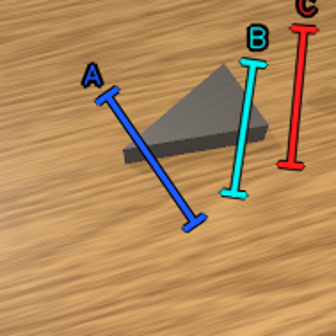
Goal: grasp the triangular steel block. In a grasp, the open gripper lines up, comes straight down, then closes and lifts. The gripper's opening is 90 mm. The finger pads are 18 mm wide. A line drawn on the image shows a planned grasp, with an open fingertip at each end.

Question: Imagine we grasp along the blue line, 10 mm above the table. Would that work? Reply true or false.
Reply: true
